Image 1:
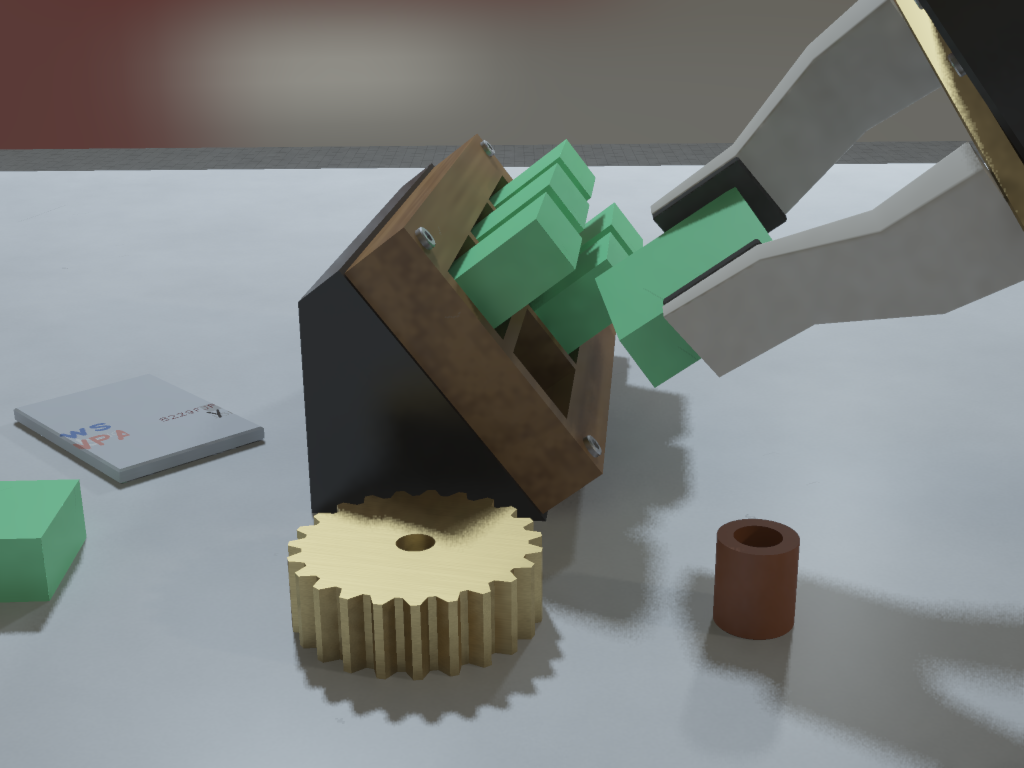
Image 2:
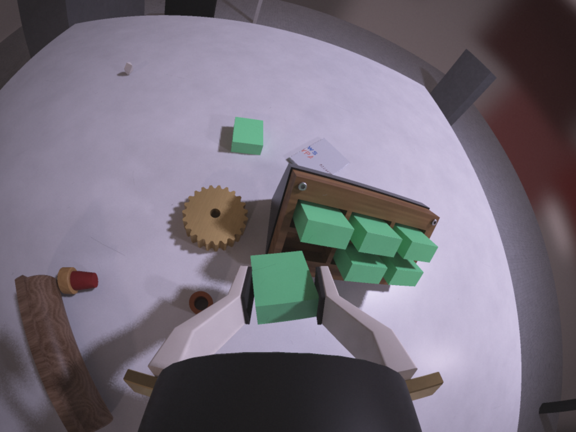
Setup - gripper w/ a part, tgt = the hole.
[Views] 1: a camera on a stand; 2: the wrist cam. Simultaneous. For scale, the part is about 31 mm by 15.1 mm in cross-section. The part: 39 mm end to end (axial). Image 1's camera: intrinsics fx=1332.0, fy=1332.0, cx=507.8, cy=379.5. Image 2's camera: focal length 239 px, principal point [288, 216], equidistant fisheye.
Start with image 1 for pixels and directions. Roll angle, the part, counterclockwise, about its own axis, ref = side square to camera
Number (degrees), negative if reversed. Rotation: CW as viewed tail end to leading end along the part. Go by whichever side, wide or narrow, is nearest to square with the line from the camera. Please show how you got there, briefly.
Across its leading end, its midline runs from [606, 308] to [640, 354]
Square to the camera, that would run from [605, 303] to [641, 359]
So it's rolled about 30° counterclockwise
Answer: 30
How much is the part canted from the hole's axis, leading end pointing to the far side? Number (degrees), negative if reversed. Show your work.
Leading end at [623, 331]
30 mm back along its center line: [736, 259]
If it were straight, that would be at [732, 255]
The difference has a component of 1.2 px to the far side
At about 0.46 px/mm, that's 1.2 / 0.46 = 2.6 mm
Its tail end leans asin(2.6 / 30) = 5° that way, so its leading end points to the near side
Answer: -5
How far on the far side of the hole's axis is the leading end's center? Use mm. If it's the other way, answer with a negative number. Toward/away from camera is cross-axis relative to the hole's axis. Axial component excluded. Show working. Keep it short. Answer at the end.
Image 1: leading end at [623, 331], hole at [546, 361]
Image 2: leading end at [276, 262], hole at [307, 248]
Let g be the gap along the axis, d the offset away from image 1's camera, and s the offset downward in image 1
s ≈ 4.9 mm
In image 1 it looks 18.4 mm out along the axis: 0.97 g + 0.25 d = 18.4
In image 2 it looks -20.9 mm across the axis (right is positive): 0.67 d - 0.74 s = -20.9
Solving: g = 25.6 mm, d = -25.8 mm
Answer: -25.8
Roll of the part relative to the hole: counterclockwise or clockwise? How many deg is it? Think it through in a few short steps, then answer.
Across its leading end, its midline runs from [606, 308] to [640, 354]
Matched to the hole, that would run from [605, 304] to [641, 357]
So it's rolled about 16° counterclockwise
Answer: Counterclockwise, 16 deg
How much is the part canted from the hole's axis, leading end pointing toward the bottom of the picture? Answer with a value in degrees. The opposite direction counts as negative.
-2
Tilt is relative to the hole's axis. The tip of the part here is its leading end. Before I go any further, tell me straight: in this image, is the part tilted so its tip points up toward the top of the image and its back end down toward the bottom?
Yes
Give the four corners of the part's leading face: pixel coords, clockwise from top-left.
[594, 278], [627, 323], [654, 388], [619, 340]
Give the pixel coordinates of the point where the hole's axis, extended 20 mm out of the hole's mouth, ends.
[609, 316]
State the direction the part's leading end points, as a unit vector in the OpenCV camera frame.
[-0.82, 0.53, 0.20]
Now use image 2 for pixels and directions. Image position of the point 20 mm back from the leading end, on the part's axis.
[281, 286]
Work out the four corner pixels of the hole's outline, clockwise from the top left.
[287, 231], [335, 240], [325, 263], [279, 256]
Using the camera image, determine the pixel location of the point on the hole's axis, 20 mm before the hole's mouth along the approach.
[313, 264]
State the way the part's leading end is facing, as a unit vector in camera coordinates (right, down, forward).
[-0.18, -0.49, 0.86]
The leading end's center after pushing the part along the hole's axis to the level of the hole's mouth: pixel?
[273, 241]
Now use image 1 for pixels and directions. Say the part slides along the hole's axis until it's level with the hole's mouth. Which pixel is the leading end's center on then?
[534, 394]
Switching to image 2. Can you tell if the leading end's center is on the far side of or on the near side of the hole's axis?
Near side
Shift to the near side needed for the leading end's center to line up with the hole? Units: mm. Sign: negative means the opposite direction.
-13.3
